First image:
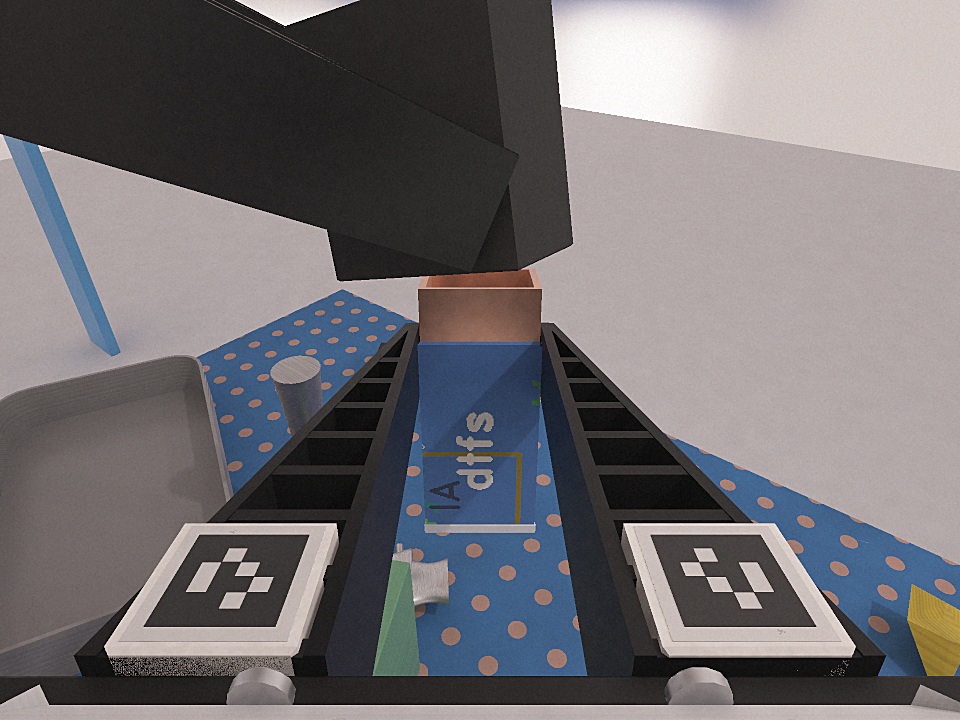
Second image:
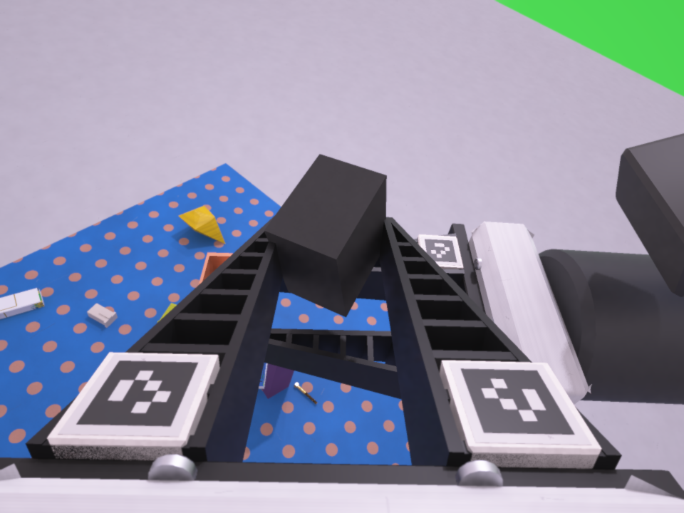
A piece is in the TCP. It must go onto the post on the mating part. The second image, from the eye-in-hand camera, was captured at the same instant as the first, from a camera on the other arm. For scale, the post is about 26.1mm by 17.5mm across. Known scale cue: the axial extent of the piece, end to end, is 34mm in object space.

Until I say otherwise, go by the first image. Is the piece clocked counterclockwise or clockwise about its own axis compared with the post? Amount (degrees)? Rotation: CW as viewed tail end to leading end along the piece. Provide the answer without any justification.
Clockwise, 27.0 degrees
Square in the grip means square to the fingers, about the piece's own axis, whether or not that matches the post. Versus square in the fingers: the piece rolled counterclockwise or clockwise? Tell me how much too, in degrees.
Clockwise, 26.5 degrees
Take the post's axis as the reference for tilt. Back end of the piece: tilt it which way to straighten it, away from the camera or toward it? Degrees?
Toward the camera, 6.5°
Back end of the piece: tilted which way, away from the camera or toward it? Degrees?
Away from the camera, 6.5°
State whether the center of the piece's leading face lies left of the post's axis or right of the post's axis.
Left
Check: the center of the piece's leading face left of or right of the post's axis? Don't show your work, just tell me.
Left
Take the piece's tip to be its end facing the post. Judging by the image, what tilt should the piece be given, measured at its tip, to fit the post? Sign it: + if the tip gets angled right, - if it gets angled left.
-7.7°
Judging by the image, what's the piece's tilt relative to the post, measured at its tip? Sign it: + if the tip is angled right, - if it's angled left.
7.7°
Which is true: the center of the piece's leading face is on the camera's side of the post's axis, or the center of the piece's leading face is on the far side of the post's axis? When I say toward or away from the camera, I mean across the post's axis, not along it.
Camera's side
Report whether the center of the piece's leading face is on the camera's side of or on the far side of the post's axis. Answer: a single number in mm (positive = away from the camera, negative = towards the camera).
-40.7
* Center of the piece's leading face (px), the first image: (457, 263)
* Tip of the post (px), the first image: (479, 278)
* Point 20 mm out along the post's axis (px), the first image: (479, 185)
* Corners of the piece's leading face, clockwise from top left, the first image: (337, 281), (414, 257), (573, 245), (518, 271)
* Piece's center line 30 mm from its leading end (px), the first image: (425, 46)
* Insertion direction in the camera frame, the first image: [0.00, 0.92, 0.39]
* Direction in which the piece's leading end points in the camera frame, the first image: [0.14, 0.95, 0.28]
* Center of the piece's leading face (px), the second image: (338, 268)
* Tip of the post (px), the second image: (224, 280)
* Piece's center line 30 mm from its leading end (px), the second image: (328, 212)
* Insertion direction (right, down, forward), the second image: [-0.03, 0.64, 0.77]
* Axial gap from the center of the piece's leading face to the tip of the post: 13.3 mm
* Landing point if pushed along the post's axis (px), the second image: (337, 291)
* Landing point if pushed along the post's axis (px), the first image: (458, 345)
